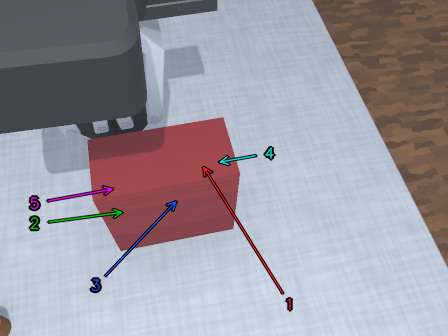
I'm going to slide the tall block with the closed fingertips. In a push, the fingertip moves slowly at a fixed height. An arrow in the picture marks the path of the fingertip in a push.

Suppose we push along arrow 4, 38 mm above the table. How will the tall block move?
It slides along with almost no turn.
